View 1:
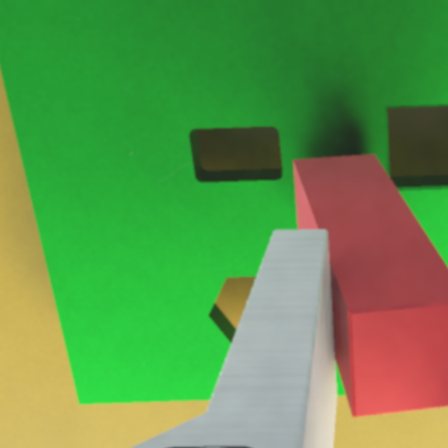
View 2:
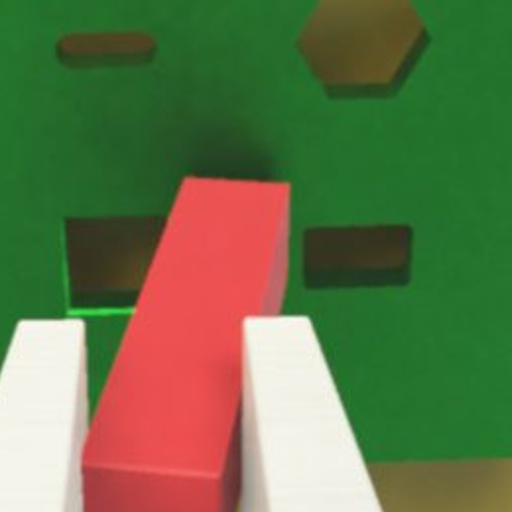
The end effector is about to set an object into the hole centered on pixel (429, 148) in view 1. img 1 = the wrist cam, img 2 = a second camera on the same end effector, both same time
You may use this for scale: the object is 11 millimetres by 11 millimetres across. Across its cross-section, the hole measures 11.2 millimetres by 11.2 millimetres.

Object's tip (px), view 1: (335, 195)
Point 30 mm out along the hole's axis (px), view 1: (439, 234)
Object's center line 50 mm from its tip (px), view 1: (408, 357)
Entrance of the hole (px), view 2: (117, 265)
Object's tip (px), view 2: (237, 226)
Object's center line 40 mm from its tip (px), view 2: (173, 445)
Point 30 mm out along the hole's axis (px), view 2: (110, 407)
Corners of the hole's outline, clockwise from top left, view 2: (63, 220), (167, 216), (170, 308), (69, 312)
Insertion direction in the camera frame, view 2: [-0.03, -0.44, 0.90]
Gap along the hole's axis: 3 mm
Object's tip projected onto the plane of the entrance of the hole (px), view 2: (235, 216)
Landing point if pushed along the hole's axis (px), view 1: (336, 188)

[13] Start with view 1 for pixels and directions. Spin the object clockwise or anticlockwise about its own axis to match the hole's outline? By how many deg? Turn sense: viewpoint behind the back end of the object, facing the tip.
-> Anticlockwise, 1°

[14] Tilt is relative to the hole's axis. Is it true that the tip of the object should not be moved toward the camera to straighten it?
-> No

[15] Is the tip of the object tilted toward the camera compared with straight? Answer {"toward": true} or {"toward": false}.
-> {"toward": false}

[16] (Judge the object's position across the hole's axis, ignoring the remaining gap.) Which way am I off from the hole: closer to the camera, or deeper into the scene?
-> Deeper into the scene.

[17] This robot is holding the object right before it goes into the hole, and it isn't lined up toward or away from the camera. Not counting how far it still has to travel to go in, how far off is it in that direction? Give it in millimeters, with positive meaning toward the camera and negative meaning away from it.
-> -6 mm

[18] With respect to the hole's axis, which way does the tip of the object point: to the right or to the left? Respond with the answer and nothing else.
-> Left

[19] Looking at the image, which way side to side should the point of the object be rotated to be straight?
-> Right

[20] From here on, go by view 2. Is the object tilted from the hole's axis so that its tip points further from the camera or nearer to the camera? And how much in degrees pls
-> Nearer, 3°

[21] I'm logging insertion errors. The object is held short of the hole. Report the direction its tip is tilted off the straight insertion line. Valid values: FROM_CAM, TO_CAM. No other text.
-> TO_CAM
